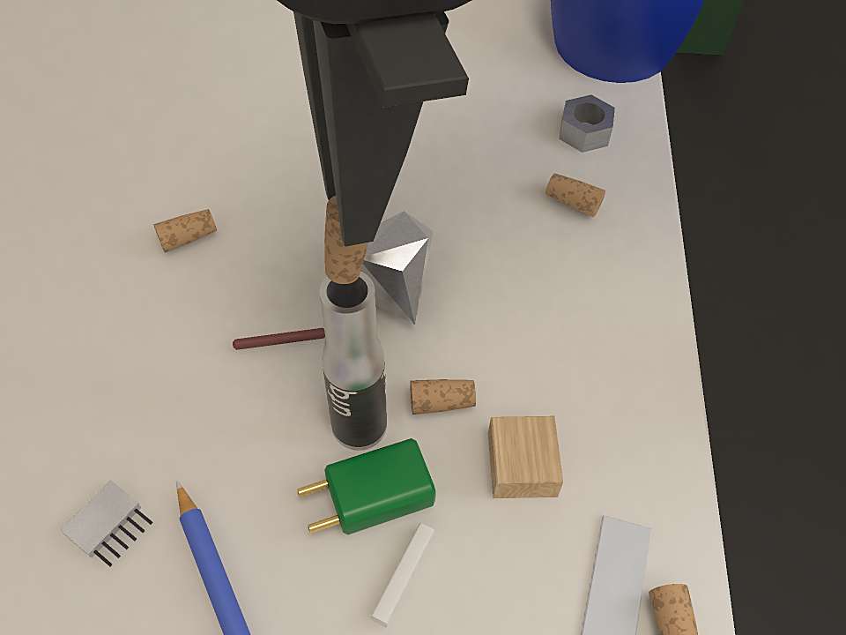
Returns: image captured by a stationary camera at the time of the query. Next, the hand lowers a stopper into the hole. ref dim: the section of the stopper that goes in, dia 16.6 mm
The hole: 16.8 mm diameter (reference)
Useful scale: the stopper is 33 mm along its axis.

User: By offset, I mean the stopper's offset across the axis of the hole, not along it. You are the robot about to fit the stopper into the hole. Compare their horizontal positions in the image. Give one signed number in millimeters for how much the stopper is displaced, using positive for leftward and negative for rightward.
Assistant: +1 mm

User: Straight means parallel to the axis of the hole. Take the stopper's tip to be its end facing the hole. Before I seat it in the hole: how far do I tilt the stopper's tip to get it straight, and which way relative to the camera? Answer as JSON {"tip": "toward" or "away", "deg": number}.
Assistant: {"tip": "away", "deg": 7}

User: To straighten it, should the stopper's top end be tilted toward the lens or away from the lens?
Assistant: Toward the lens, 7 degrees.

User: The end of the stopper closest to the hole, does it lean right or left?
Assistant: It leans left.

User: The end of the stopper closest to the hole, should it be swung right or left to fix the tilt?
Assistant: It should be swung right.

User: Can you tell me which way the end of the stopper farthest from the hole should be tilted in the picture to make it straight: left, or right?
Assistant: Left
